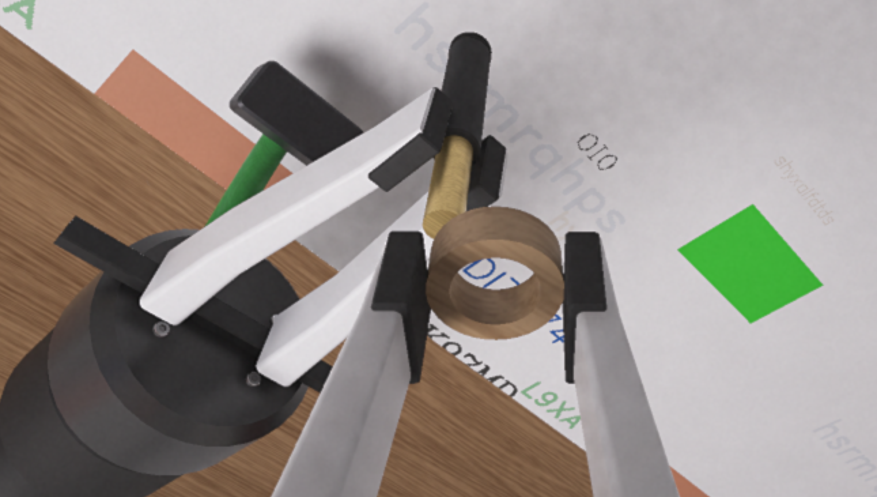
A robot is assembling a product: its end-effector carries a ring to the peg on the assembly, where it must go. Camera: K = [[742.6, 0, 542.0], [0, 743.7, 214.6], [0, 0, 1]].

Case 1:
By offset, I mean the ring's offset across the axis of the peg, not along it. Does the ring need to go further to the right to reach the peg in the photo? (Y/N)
N
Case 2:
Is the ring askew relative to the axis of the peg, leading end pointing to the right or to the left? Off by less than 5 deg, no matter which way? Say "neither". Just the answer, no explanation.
neither
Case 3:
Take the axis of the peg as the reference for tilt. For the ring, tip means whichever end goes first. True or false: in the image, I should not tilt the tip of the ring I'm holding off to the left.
True
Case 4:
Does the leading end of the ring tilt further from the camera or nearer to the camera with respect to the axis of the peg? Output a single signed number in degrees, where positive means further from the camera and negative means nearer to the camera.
1
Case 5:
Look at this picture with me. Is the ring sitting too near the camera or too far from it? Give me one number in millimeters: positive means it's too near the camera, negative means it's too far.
+2.3 mm
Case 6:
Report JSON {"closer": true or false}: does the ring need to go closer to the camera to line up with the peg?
{"closer": false}
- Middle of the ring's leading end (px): (496, 257)
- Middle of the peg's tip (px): (443, 226)
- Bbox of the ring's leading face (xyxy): [430, 205, 561, 304]
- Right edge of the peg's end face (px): (463, 228)
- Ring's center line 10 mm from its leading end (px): (495, 289)
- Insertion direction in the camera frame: [-0.01, -0.62, 0.78]
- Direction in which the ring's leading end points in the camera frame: [-0.04, -0.62, 0.79]
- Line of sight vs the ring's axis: 41 deg
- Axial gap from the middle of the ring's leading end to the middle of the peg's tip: 11.4 mm
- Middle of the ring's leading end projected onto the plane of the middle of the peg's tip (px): (498, 224)
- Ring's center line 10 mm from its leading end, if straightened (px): (494, 289)
